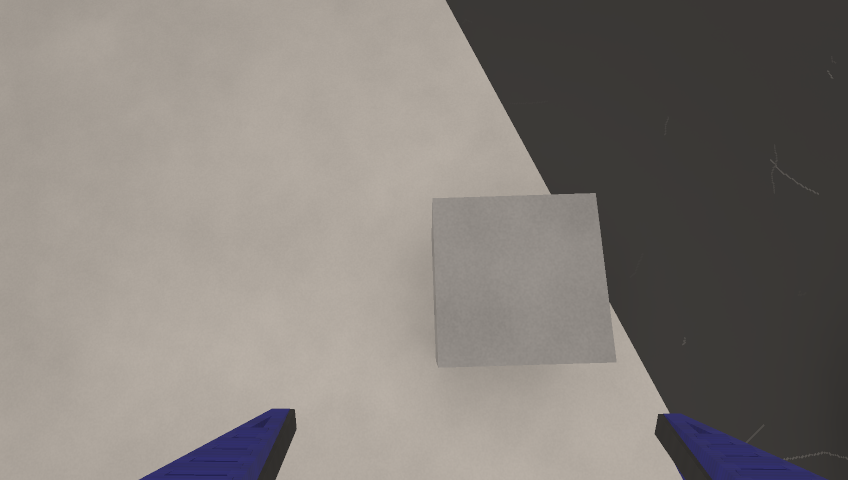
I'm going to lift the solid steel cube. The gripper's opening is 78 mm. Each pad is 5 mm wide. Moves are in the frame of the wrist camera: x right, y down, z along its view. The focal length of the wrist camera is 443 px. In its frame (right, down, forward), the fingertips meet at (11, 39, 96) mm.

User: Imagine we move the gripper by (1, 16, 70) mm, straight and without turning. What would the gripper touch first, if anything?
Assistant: The table
